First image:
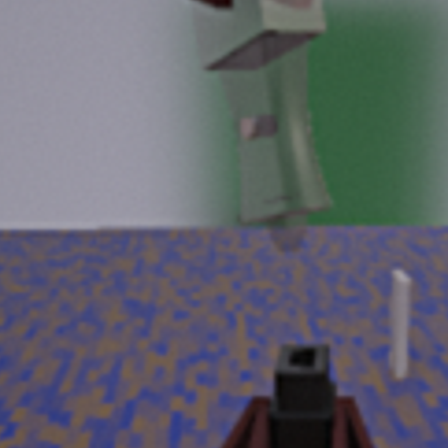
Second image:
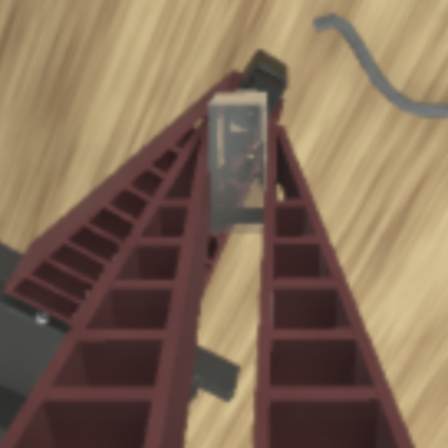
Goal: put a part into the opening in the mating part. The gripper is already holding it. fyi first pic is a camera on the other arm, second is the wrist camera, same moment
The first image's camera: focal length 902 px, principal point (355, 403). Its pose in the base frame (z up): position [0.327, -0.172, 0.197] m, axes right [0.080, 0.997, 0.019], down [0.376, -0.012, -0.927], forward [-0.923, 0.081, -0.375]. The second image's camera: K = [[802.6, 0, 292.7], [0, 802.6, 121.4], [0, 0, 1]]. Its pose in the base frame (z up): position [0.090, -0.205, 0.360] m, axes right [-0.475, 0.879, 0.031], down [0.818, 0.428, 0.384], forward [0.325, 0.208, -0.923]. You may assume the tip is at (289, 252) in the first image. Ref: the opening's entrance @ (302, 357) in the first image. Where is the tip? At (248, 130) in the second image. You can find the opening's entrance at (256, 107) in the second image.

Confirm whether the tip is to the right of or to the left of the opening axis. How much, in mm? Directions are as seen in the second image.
Left, 1.6 mm
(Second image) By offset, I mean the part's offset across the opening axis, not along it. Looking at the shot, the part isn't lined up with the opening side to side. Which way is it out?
Left
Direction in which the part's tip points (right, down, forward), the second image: [-0.02, -0.13, 0.99]
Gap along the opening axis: 20.0 mm
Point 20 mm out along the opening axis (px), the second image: (253, 133)
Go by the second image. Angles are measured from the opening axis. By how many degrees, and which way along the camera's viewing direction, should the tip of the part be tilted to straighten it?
15° toward the camera
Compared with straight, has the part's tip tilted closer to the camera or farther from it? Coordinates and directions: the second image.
Farther from the camera.
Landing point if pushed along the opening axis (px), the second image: (251, 103)
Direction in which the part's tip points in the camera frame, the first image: [0.13, 0.98, 0.16]
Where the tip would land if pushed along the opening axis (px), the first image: (292, 357)
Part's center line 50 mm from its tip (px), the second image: (239, 163)
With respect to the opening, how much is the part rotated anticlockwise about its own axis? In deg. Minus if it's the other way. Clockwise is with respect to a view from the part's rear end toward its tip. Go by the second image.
33
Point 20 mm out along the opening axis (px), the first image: (299, 251)
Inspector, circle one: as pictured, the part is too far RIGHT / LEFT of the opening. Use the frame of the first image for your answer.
Left
